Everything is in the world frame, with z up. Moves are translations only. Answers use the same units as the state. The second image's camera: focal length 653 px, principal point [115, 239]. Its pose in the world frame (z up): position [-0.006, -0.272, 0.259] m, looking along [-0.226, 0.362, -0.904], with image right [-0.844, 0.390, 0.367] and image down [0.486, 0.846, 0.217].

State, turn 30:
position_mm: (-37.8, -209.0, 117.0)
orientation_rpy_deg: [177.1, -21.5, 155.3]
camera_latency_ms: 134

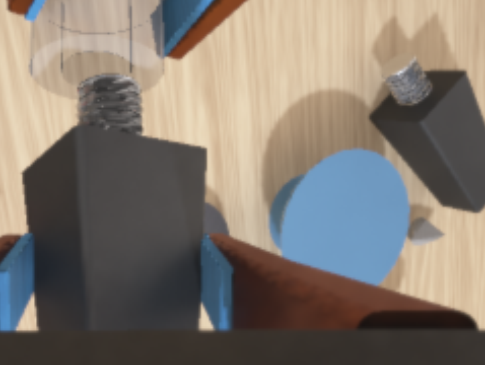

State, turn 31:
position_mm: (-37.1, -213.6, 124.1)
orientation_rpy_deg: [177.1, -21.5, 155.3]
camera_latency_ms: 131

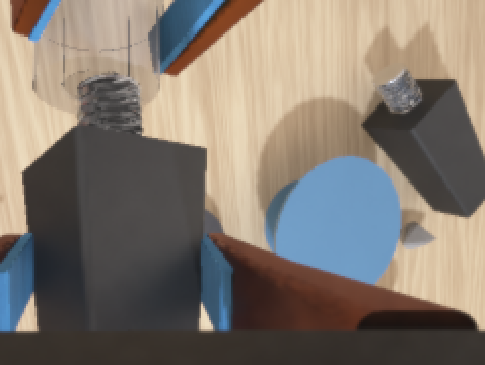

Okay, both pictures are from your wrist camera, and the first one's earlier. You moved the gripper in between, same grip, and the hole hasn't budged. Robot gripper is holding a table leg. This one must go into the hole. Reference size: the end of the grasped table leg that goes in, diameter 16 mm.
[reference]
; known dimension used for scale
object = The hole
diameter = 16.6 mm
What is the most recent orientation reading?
[177.1, -21.5, 155.3]
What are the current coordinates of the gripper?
(-37.1, -213.6, 124.1)
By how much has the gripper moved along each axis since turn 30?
(0.7, -4.6, 7.1)
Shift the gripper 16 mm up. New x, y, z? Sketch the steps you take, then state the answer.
Now at (-37.1, -213.6, 124.1)
Move by (0.0, 0.0, 16.0)
x: -37.1 + 0.0 = -37.1
y: -213.6 + 0.0 = -213.6
z: 124.1 + 16.0 = 140.1
Answer: (-37.1, -213.6, 140.1)
